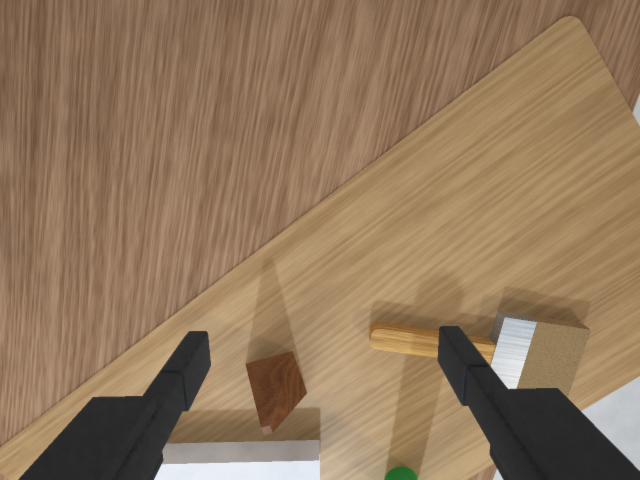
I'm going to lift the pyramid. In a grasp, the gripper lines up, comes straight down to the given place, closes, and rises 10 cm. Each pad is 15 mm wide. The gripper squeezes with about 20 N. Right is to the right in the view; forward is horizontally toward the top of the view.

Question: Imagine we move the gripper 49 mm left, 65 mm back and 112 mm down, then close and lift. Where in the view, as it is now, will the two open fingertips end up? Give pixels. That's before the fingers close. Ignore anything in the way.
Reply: (190, 353) and (322, 350)

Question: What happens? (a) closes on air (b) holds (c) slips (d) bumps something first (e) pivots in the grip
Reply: a

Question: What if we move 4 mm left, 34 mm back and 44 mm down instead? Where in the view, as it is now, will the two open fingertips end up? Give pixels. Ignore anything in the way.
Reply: (227, 364) and (403, 361)

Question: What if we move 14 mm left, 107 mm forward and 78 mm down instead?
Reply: (209, 107) and (385, 103)

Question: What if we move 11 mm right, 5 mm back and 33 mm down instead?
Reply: (249, 325) and (440, 321)

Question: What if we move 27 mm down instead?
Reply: (224, 321) and (422, 317)
